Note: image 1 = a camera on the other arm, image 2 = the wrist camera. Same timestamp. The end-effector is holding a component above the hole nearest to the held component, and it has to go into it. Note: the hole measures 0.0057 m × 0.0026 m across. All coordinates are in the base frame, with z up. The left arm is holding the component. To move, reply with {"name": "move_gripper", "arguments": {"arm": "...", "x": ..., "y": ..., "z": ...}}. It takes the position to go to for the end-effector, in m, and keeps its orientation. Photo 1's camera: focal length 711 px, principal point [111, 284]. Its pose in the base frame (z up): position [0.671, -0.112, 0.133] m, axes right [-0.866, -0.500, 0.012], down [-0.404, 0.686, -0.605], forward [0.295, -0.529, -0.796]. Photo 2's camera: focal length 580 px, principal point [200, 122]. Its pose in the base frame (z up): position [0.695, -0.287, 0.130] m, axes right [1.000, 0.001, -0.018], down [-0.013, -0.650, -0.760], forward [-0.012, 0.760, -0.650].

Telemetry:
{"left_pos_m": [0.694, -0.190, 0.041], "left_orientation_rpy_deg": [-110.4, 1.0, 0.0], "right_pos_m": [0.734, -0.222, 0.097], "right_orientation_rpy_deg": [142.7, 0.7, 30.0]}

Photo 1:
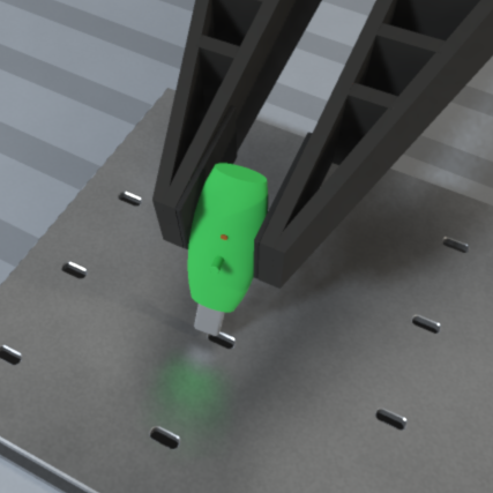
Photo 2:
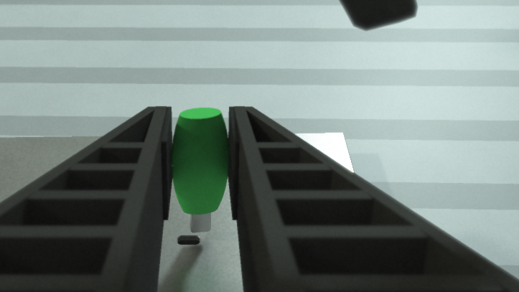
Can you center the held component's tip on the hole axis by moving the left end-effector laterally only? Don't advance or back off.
{"name": "move_gripper", "arguments": {"arm": "left", "x": 0.691, "y": -0.191, "z": 0.041}}

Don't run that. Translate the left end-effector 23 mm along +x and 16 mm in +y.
{"name": "move_gripper", "arguments": {"arm": "left", "x": 0.717, "y": -0.174, "z": 0.041}}
